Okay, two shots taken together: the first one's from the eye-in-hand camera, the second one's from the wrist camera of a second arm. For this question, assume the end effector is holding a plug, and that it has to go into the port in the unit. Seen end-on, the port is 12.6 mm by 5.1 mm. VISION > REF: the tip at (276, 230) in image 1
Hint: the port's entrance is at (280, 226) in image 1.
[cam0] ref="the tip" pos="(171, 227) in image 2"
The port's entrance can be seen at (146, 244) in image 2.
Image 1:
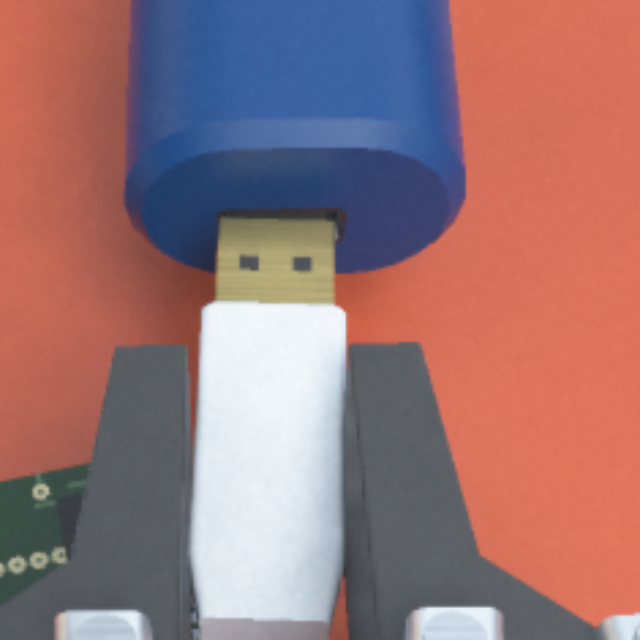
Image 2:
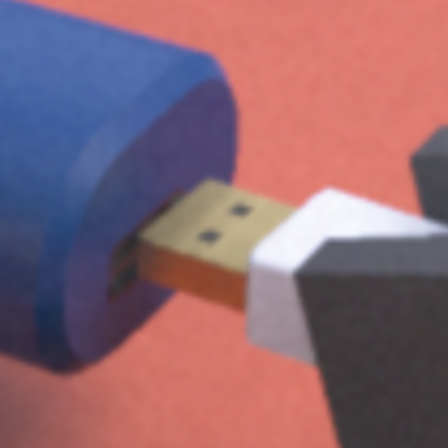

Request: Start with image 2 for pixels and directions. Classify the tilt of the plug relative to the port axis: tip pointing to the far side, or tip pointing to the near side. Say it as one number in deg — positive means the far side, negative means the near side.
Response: 3

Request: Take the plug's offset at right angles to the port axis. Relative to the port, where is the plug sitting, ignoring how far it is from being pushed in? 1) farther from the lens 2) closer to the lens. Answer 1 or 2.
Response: 2

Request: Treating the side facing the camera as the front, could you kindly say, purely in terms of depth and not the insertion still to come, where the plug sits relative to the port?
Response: In front of it

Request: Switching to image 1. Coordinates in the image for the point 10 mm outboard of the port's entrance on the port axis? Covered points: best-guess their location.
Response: (283, 305)

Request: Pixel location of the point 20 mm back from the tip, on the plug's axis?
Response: (271, 397)

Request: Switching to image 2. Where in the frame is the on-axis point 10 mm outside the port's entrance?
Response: (240, 275)

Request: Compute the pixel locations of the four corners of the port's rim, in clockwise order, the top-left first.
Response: (112, 252), (181, 190), (178, 237), (111, 300)

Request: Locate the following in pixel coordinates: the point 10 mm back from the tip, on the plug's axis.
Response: (265, 258)

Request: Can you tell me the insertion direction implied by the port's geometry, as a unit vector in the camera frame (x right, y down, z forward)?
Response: [-0.82, -0.36, 0.44]

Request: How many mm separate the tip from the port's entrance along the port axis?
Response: 2.9 mm

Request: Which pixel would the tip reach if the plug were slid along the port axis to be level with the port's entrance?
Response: (144, 218)

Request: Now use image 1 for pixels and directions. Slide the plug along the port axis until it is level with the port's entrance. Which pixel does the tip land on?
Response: (276, 208)

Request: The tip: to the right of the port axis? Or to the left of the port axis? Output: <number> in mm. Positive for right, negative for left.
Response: -0.5
